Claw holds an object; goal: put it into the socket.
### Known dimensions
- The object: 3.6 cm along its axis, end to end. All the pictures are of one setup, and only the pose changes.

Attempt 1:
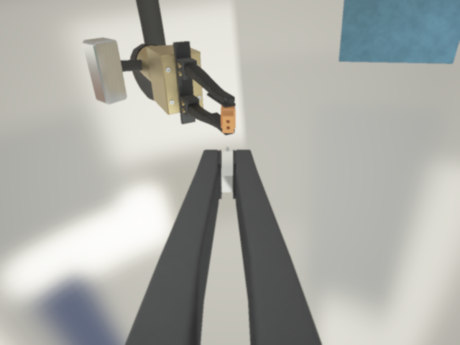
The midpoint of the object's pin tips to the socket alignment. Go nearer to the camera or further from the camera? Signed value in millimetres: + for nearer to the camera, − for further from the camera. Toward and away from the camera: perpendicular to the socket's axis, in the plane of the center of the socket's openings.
0.0

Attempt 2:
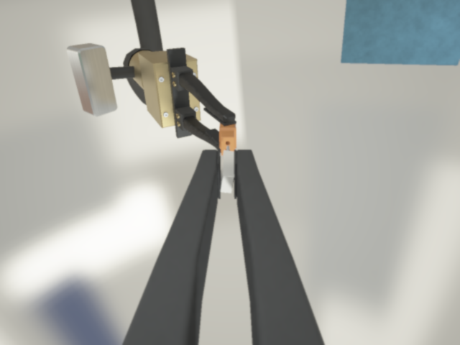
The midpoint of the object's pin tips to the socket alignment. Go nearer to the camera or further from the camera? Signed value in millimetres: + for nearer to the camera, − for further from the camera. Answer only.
-1.3

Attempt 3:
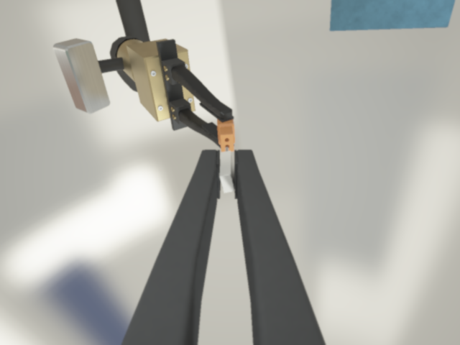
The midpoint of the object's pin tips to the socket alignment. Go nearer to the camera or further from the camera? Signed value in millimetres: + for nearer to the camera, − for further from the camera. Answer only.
-1.3
